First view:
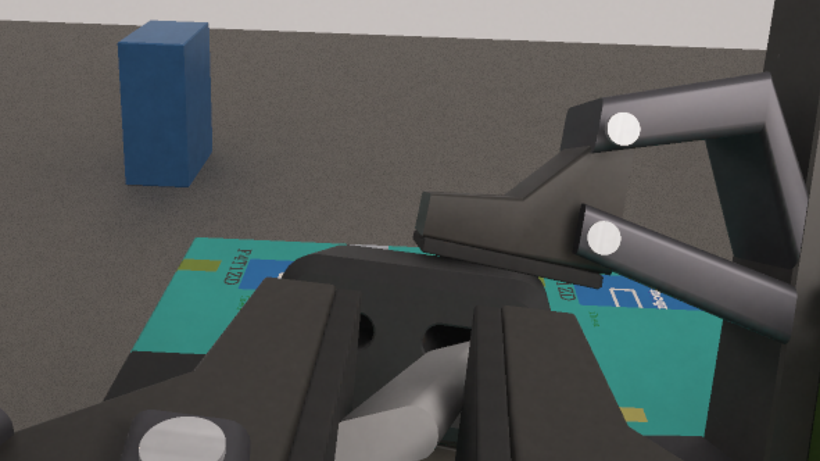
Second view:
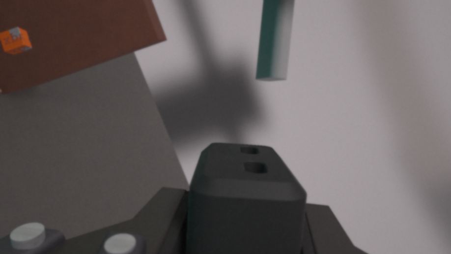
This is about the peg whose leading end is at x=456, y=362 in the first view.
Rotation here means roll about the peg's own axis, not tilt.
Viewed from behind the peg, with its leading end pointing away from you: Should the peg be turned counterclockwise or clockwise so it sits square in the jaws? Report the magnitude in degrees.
Clockwise, 21.4°
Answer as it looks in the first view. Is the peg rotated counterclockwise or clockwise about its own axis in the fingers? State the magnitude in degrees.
Counterclockwise, 21.4°
